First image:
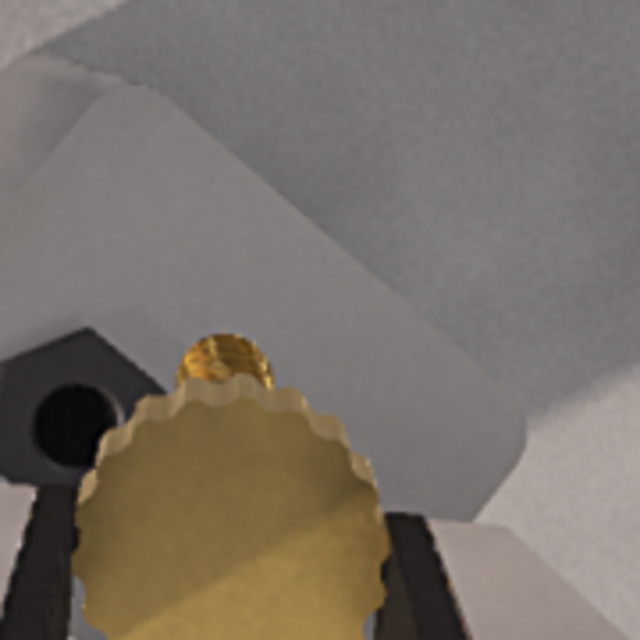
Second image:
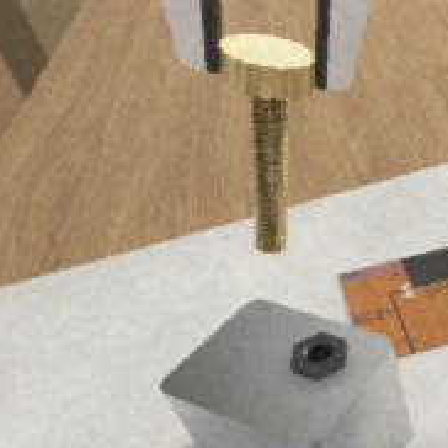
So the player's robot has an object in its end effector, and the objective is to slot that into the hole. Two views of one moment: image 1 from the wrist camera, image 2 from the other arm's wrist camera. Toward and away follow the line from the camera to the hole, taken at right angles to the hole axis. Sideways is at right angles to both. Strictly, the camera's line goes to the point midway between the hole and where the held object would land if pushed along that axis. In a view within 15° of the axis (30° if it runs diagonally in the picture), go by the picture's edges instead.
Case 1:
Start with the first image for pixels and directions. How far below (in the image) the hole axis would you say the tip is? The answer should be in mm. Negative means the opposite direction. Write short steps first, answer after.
Tip at (224, 379), hole at (77, 427)
Gap along the axis ≈ 41.8 mm
Pushed straight in, it lands at (77, 265)
Its miss has a component of 162.4 px toward the top of the picture
Scale that way ≈ 12.42 px/mm
Offset = 162.4 / 12.42 = 13.1 mm
So: -13.1
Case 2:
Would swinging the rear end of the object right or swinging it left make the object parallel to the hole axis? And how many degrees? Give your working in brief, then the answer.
Tip at (224, 379)
30 mm back along its center line: (228, 515)
If it were straight, that would be at (397, 513)
The difference has a component of 161.9 px left
At about 19.91 px/mm, that's 161.9 / 19.91 = 8.1 mm
Its rear end leans asin(8.1 / 30) = 16° that way, so its tip points right
So: right, 16°
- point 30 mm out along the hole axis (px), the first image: (174, 534)
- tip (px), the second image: (270, 246)
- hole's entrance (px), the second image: (318, 352)
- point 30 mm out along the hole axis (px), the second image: (285, 257)
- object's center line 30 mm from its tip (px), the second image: (268, 91)
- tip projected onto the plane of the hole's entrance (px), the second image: (322, 388)
